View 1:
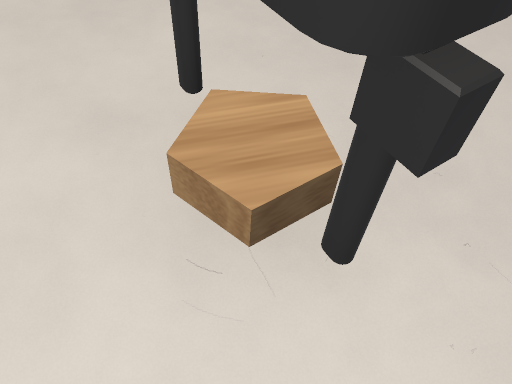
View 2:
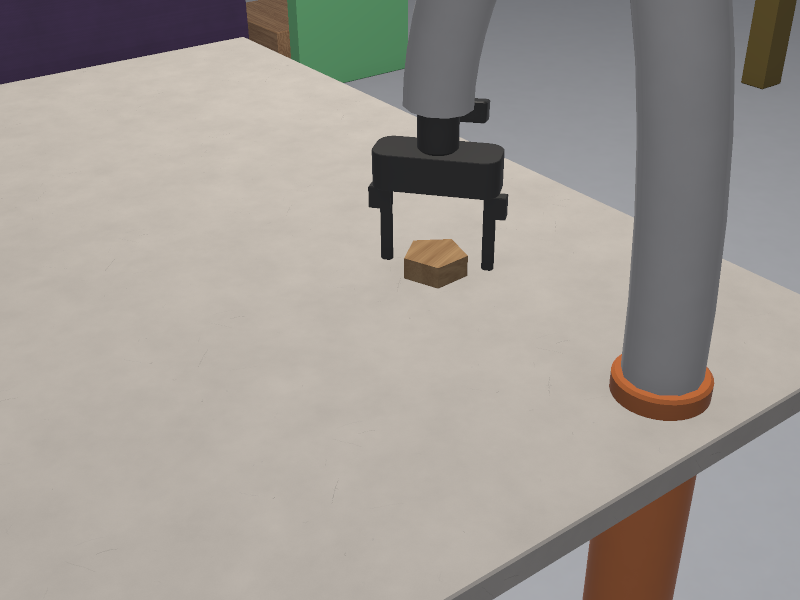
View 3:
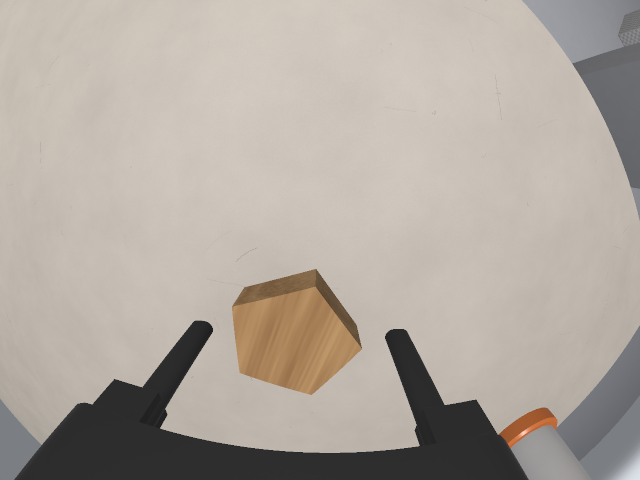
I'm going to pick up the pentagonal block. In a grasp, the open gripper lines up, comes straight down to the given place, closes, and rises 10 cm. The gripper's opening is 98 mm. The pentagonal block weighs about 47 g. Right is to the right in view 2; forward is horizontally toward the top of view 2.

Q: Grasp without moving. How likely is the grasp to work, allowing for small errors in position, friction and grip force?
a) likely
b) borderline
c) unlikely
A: a
